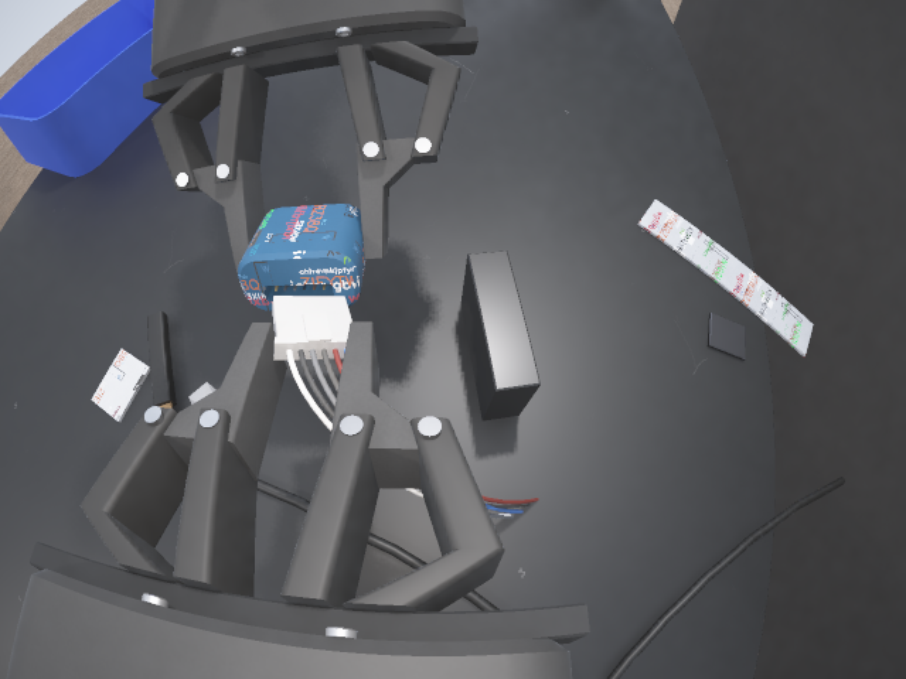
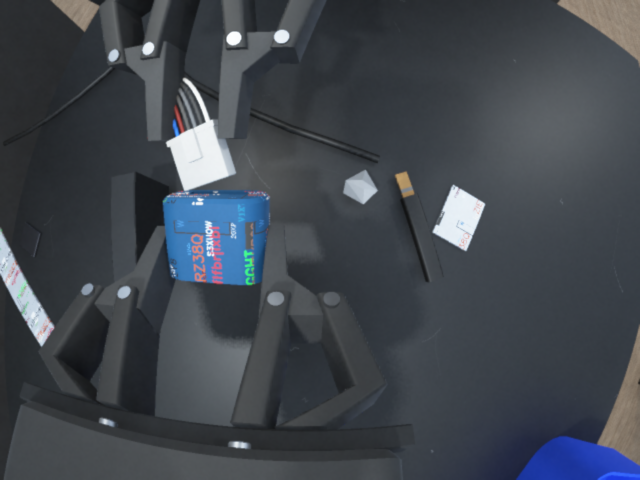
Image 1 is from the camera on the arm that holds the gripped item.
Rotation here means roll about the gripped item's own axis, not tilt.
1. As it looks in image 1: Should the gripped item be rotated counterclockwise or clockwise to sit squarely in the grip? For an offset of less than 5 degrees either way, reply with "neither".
counterclockwise
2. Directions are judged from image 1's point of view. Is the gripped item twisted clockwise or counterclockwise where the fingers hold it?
clockwise
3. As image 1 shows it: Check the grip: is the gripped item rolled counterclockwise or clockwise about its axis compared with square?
clockwise
